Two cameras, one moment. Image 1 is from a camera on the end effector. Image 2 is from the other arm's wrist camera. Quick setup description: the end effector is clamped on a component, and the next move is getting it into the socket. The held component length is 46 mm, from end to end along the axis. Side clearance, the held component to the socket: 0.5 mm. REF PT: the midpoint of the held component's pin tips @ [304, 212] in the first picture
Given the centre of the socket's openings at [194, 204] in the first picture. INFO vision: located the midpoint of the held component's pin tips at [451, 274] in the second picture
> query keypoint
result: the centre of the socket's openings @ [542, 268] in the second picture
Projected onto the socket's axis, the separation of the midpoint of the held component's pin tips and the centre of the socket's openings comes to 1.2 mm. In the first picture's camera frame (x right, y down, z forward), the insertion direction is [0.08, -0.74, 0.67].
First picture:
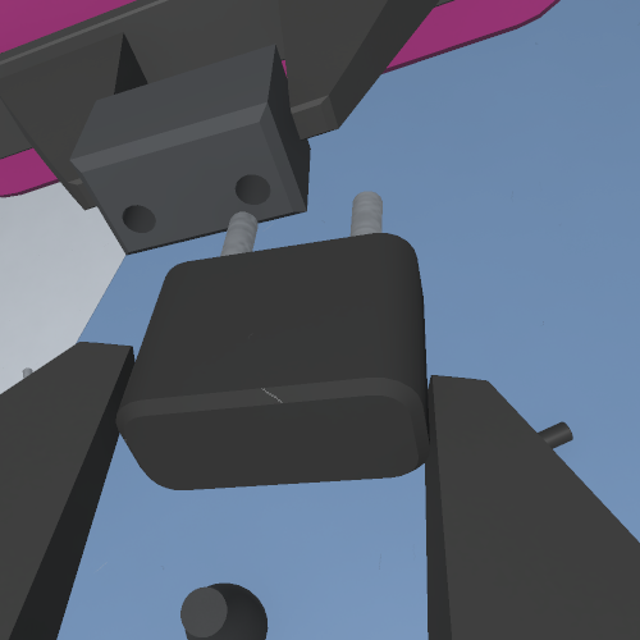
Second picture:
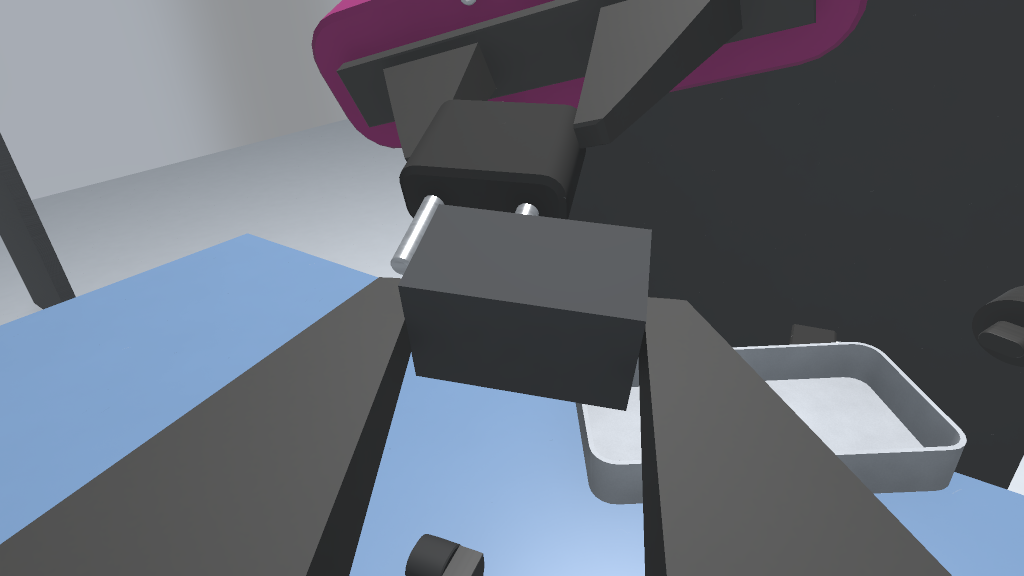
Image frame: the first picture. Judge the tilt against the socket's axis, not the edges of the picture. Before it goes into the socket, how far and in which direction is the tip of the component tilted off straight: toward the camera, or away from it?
2° away from the camera
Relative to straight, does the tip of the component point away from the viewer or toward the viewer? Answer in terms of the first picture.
away
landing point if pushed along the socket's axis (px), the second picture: [449, 278]
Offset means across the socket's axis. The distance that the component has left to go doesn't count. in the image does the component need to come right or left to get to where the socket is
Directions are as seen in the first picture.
left
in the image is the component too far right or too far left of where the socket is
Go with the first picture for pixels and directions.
too far right
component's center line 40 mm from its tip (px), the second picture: [507, 144]
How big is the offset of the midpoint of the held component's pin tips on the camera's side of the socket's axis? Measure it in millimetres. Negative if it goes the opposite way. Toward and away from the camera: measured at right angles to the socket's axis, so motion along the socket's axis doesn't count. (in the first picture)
2.6
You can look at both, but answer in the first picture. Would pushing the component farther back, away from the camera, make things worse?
No
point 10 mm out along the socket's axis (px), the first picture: [185, 246]
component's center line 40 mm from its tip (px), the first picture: [274, 408]
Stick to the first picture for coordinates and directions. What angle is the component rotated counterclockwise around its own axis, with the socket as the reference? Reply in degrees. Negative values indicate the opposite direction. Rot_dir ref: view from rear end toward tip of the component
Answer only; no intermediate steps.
-4
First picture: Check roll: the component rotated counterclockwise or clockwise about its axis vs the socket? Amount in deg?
clockwise, 4°
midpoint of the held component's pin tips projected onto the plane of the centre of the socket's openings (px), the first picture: [304, 207]
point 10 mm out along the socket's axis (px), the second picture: [551, 230]
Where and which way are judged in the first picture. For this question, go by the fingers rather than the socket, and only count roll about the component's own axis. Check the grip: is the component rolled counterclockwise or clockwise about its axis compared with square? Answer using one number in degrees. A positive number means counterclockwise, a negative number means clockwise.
16
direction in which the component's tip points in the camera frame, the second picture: [-0.24, 0.72, -0.65]
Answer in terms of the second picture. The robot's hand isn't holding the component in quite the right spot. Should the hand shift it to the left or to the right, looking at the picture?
It should shift it to the right.
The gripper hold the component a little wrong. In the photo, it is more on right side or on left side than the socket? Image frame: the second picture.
Left side
